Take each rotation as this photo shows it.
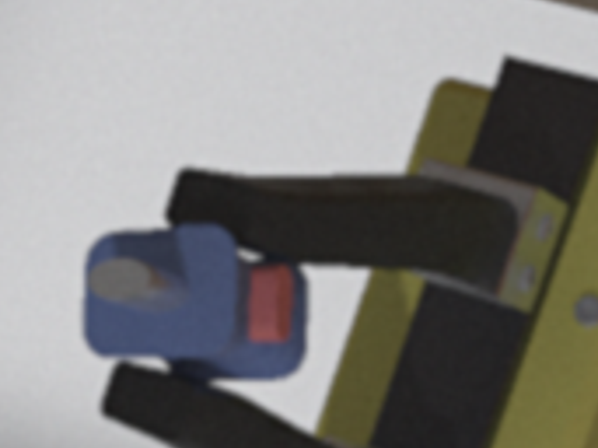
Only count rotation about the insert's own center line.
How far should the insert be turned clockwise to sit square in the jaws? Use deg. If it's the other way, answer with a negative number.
19
